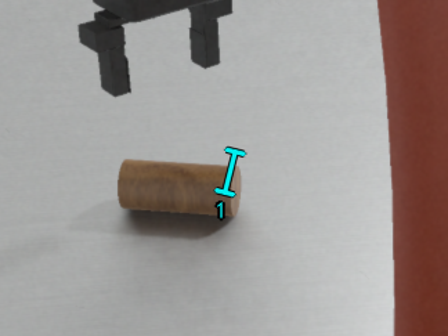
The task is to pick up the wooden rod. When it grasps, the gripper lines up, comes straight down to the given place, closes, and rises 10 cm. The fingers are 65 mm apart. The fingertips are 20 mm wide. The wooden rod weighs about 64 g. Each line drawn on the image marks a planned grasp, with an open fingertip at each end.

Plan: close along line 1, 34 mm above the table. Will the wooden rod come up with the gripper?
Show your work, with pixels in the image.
Open fingertips: (224, 192) and (235, 151)
Way in: clear.
The fingers overlap it by 5 mm from their tips.
They meet a corner or a slope.
That's too steep for friction to hold.
Answer: No.
